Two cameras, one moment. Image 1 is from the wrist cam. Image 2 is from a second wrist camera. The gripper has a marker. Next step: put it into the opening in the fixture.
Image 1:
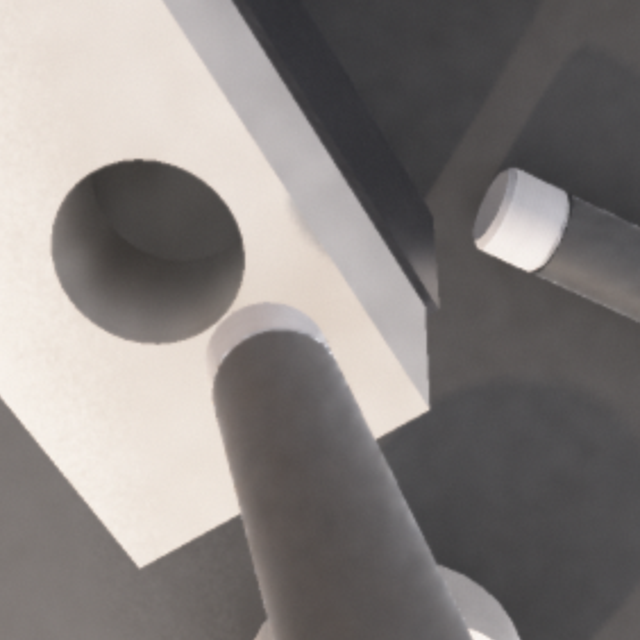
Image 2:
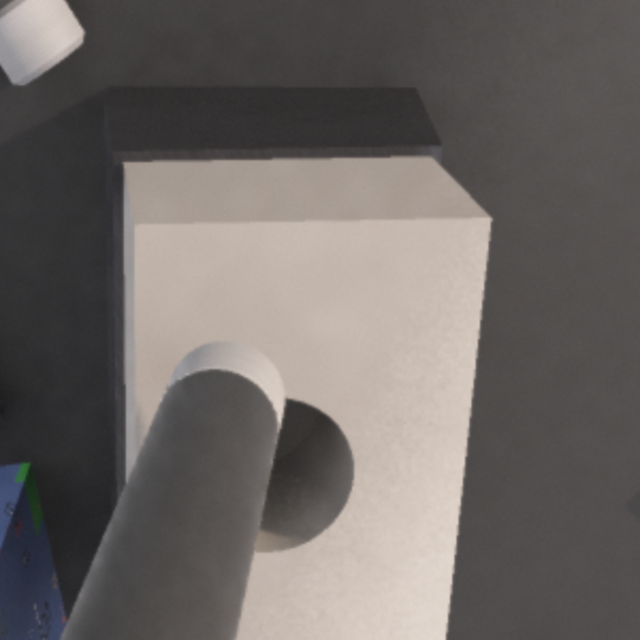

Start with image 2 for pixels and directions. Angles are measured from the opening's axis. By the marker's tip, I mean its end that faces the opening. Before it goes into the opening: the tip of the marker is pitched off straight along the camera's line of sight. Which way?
Away from the lens

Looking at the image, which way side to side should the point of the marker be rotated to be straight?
Left

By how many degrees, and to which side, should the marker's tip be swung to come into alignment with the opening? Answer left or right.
11 degrees, left

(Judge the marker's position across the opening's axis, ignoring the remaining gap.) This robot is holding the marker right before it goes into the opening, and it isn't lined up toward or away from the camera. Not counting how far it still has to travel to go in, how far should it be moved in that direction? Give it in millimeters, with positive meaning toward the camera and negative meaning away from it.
-15.5 mm

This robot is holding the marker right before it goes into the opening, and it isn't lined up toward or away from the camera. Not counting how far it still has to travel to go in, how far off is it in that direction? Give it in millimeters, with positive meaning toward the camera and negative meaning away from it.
+15.5 mm

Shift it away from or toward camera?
Away

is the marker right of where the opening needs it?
no

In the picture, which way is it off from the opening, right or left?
left
